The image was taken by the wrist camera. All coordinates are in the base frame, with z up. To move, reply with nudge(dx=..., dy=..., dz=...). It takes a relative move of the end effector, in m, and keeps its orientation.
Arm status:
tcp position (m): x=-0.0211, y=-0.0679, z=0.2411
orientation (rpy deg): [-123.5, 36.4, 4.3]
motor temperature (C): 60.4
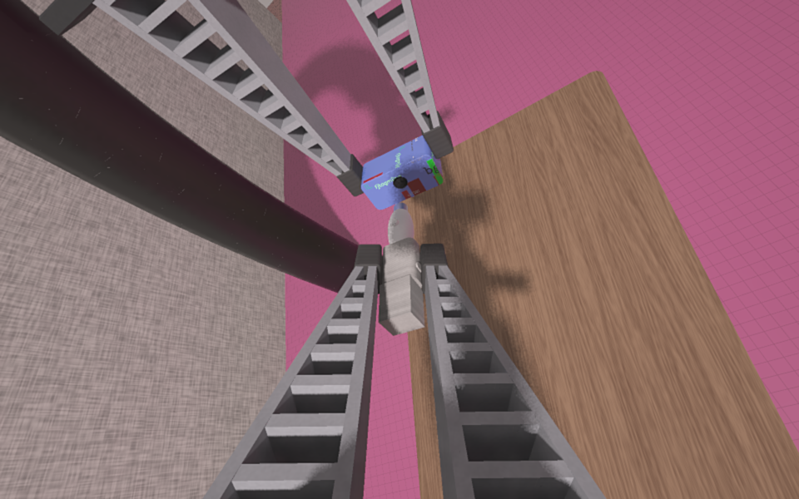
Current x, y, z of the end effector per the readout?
x=-0.0211, y=-0.0679, z=0.2411
